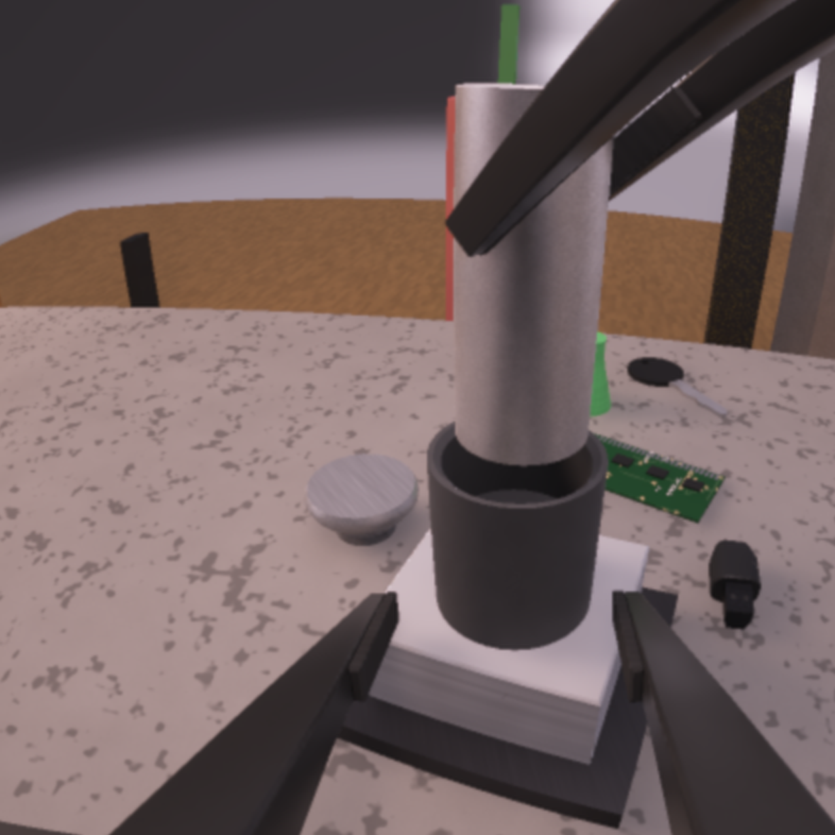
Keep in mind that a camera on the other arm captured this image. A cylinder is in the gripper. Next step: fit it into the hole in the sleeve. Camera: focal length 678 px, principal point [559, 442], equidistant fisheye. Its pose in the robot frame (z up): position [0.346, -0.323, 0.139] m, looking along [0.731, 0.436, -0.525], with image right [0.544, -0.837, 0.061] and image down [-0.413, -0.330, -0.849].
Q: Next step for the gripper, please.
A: It's lined up and straight, so slide it straight in.
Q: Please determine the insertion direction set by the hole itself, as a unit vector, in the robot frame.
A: [0.00, 0.00, -1.00]
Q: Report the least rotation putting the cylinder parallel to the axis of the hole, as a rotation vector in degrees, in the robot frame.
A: [0, 0, 0]
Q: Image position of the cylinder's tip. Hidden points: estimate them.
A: [521, 428]
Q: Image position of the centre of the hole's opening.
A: [517, 453]
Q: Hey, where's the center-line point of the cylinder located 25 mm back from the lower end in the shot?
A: [526, 303]
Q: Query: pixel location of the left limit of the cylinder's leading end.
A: [455, 426]
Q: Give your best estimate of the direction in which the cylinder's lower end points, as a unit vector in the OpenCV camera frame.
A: [-0.06, 0.85, 0.52]
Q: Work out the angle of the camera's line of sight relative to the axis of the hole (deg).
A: 57
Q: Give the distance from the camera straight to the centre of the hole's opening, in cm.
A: 13.0 cm
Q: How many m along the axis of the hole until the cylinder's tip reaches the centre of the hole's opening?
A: 0.0053 m
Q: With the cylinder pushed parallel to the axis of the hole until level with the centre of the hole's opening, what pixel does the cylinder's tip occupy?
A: [520, 452]
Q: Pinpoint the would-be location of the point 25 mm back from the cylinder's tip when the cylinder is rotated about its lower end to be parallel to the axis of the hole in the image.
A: [526, 303]
